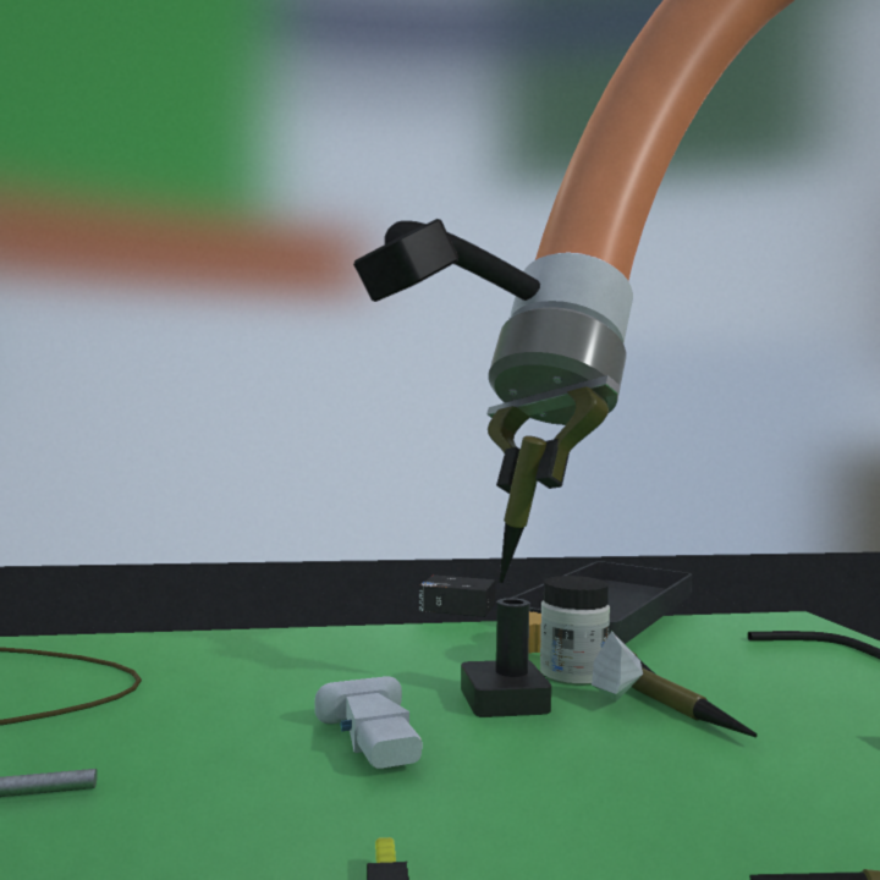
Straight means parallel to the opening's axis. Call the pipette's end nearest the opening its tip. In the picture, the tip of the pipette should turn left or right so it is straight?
right
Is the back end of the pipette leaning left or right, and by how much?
Right, 11°
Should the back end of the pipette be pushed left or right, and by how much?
Left, 11°
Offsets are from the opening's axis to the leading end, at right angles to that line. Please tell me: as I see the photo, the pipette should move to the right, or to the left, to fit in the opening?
To the right
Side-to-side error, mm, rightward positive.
-7.1 mm
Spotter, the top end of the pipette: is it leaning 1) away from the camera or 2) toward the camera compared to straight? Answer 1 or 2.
2
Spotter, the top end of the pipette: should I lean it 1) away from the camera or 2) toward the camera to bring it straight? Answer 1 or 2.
1
